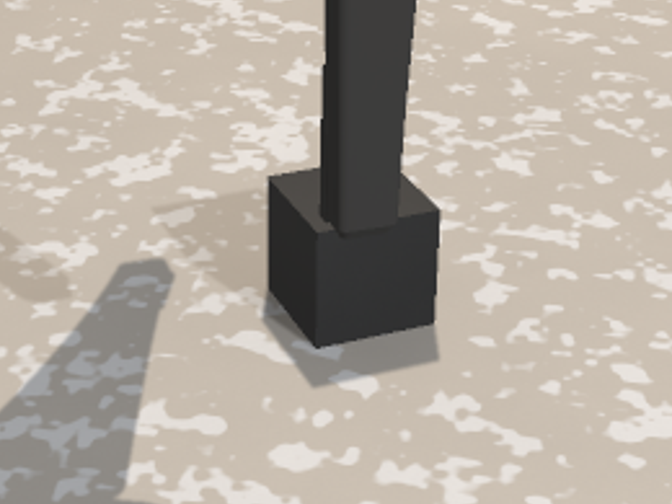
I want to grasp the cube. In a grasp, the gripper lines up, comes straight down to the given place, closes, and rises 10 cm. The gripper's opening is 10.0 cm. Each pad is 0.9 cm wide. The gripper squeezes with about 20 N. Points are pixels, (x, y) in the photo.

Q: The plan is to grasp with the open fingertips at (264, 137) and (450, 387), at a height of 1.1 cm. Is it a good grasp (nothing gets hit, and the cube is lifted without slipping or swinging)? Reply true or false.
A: true
